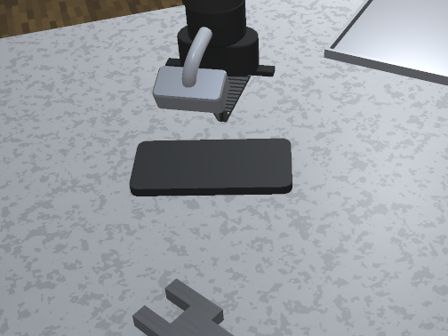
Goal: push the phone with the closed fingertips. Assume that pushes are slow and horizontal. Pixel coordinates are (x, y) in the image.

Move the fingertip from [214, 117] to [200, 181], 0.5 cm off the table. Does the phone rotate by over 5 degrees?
Yes.
